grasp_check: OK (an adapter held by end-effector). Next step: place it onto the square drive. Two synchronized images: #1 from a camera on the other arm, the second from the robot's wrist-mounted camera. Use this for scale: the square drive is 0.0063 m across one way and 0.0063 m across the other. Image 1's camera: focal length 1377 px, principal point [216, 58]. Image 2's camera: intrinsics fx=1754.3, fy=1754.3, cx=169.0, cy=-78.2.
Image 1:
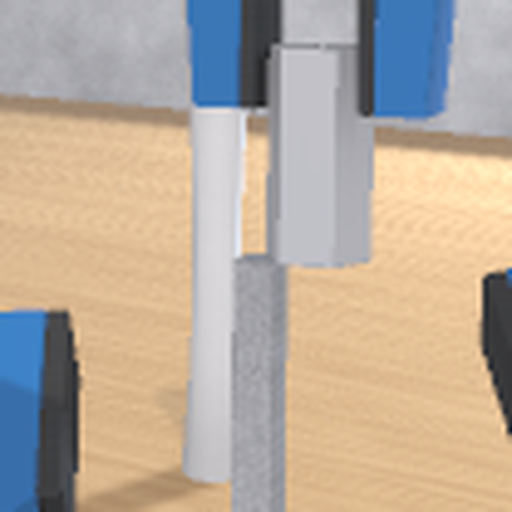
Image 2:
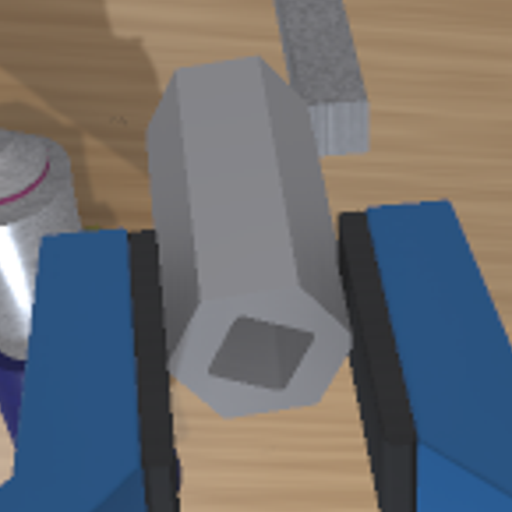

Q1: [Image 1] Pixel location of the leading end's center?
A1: [318, 257]
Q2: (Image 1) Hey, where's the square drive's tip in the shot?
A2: [261, 258]
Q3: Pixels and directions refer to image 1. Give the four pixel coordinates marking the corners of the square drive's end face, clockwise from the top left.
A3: [232, 260], [249, 252], [289, 256], [272, 265]
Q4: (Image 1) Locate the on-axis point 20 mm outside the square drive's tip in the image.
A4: [262, 123]
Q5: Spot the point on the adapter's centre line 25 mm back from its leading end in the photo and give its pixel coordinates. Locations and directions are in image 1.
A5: [320, 81]
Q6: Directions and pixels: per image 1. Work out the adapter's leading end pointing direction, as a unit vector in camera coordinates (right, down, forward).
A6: [-0.01, 1.00, 0.07]
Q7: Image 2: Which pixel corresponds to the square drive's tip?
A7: [336, 129]
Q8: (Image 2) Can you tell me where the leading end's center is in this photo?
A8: [226, 116]
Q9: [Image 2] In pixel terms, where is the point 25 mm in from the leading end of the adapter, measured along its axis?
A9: [254, 309]
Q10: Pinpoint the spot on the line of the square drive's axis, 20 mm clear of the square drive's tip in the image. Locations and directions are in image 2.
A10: [369, 277]
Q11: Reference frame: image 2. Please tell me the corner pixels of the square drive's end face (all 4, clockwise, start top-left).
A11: [302, 106], [369, 100], [369, 152], [303, 158]
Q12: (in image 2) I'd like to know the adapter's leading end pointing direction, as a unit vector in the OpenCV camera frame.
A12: [-0.06, -0.53, 0.85]
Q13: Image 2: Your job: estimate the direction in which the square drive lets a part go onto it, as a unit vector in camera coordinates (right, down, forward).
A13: [-0.06, -0.53, 0.84]
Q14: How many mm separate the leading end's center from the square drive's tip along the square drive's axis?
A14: 2 mm
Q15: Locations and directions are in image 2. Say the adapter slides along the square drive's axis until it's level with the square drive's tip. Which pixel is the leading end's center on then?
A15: [224, 102]
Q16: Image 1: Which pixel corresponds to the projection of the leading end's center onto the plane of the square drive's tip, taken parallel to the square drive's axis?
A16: [317, 271]
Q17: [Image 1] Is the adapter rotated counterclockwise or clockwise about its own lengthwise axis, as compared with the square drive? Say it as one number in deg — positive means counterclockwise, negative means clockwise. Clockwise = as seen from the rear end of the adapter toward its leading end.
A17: -24
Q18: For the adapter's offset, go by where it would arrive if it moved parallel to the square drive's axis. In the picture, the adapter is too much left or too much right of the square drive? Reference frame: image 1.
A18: Too much right
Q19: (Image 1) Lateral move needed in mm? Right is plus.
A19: -8 mm
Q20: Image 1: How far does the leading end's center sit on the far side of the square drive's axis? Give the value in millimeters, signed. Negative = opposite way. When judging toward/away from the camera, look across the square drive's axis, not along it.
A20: -8
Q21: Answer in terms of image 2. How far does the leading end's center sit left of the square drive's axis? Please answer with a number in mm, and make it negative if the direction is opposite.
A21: +10
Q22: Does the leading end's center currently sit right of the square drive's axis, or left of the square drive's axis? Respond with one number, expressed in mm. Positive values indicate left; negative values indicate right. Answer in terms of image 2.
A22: +10
